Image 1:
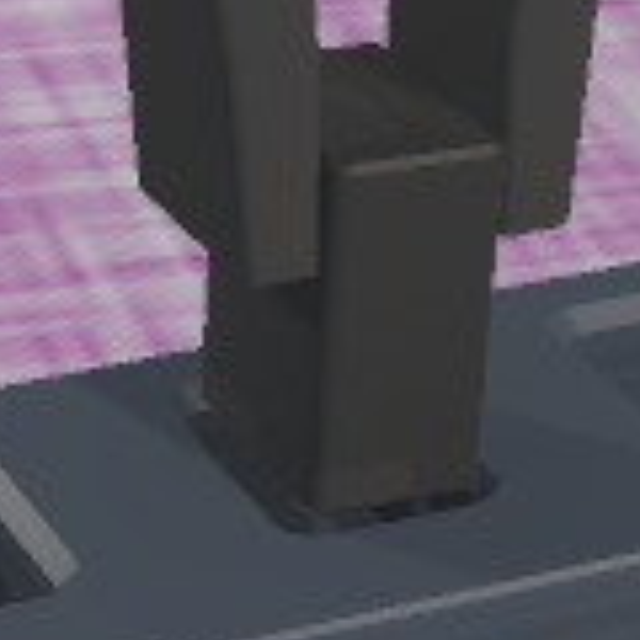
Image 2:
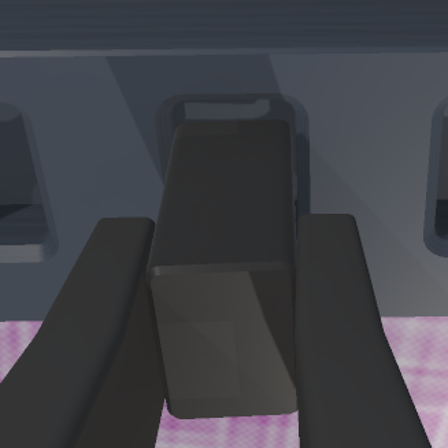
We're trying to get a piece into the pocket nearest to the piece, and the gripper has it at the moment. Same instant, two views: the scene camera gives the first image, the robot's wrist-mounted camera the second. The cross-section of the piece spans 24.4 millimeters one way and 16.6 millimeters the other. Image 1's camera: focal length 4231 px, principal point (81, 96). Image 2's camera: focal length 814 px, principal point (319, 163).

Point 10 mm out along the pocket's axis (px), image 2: (231, 222)
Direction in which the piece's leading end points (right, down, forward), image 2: [-0.05, -0.54, 0.84]
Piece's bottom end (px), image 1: (335, 442)
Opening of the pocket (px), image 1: (327, 441)
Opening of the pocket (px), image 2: (236, 182)
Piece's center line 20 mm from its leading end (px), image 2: (232, 277)
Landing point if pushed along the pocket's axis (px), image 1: (335, 446)
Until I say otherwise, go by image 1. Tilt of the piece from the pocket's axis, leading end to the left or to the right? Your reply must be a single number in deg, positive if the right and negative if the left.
-2
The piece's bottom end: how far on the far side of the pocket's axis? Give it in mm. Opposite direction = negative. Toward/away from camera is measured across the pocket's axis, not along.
-0.8
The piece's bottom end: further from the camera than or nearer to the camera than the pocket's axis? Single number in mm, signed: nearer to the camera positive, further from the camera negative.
0.8
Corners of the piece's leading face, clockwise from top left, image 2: (179, 124), (286, 120), (292, 248), (195, 252)
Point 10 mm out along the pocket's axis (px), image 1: (330, 341)
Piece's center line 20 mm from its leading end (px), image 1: (350, 237)
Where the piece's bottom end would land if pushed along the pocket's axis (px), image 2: (238, 188)
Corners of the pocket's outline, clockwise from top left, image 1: (175, 396), (354, 361), (485, 489), (298, 529)
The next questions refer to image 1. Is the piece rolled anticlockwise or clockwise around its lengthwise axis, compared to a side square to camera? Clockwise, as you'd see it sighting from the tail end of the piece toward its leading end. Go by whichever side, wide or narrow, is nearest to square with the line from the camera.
Anticlockwise
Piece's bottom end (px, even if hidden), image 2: (238, 189)
